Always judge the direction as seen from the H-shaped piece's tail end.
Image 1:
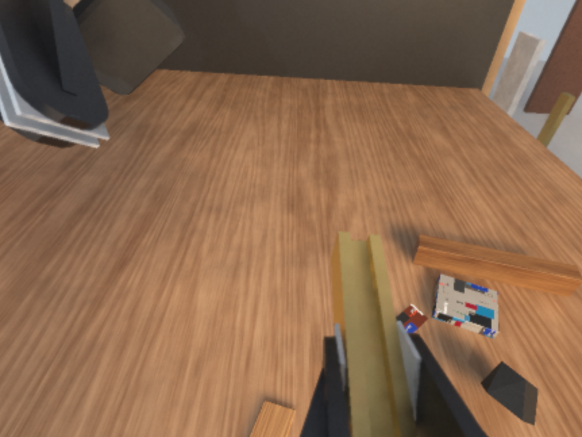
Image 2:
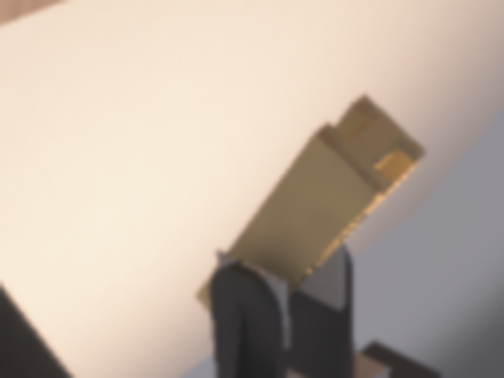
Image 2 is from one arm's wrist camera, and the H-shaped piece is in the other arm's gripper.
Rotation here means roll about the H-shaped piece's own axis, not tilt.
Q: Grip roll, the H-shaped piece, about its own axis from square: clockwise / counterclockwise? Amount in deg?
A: Clockwise, 7°

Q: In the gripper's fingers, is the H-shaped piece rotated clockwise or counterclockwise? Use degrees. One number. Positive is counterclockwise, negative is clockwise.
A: -7
